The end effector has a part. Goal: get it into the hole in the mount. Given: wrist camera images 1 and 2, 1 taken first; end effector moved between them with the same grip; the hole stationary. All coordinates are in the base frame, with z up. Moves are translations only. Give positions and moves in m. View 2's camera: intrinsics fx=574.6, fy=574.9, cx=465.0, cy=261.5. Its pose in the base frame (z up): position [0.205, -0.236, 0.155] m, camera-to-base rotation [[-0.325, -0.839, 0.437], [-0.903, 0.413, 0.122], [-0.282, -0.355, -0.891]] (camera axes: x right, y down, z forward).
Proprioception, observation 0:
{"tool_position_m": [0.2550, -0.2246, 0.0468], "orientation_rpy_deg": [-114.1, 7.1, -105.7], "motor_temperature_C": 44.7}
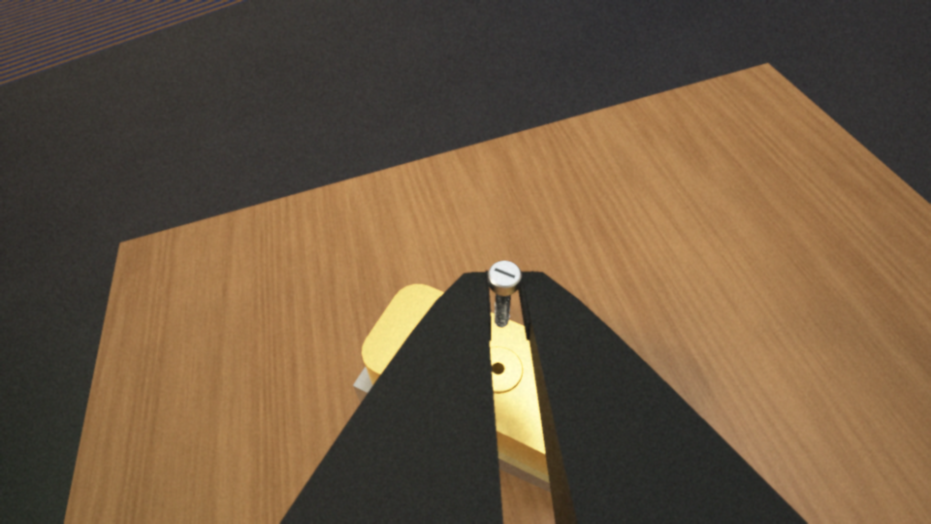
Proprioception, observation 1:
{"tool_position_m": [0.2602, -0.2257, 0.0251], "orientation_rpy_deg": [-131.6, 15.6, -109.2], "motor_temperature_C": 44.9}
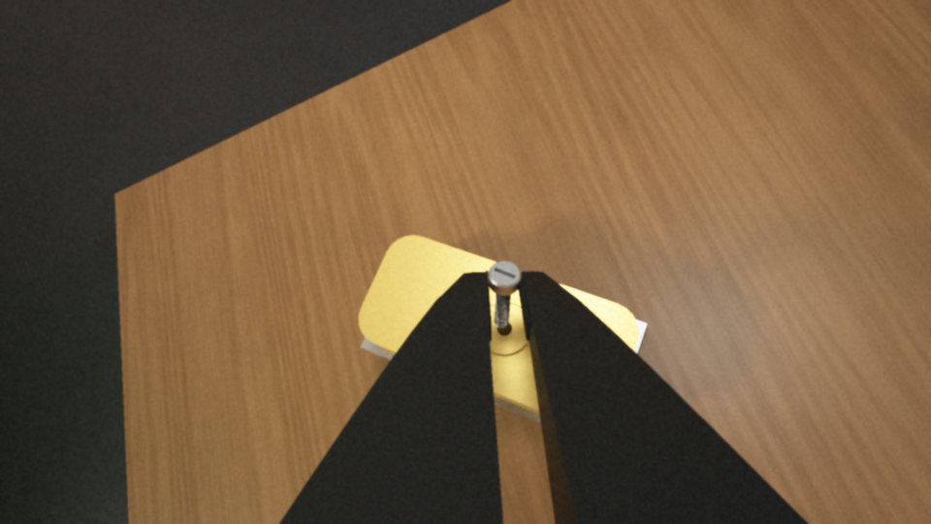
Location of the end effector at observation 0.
[0.2550, -0.2246, 0.0468]

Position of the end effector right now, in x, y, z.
[0.2602, -0.2257, 0.0251]
